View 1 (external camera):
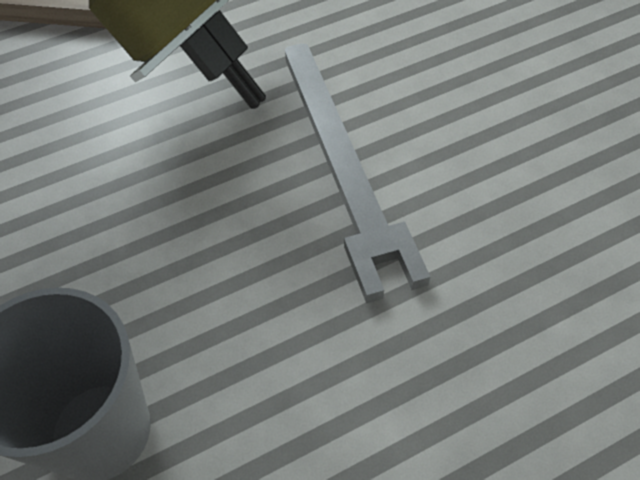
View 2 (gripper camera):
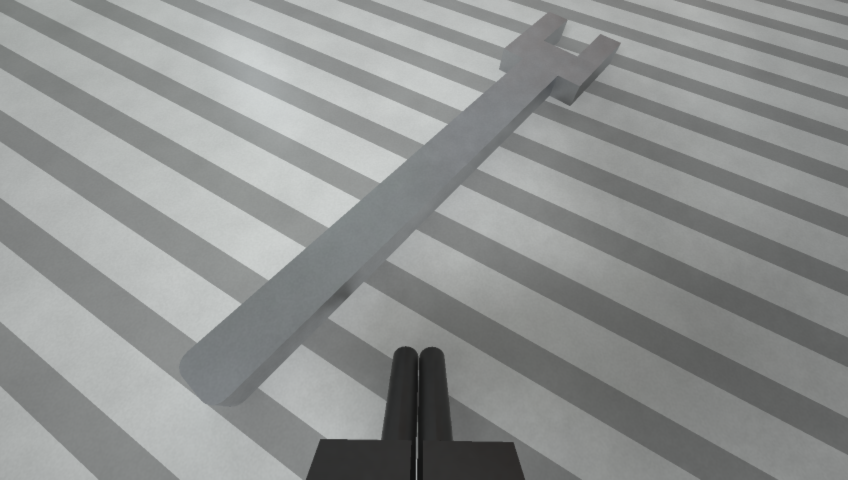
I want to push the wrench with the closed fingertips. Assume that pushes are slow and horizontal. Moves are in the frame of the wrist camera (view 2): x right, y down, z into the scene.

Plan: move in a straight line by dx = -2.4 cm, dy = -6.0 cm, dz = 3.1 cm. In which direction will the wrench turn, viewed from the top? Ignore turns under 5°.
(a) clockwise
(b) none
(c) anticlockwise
a

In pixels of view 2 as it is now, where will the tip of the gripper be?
[359, 178]

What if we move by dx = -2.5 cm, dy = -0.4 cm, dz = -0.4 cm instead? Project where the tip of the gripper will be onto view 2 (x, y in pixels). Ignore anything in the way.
[332, 346]
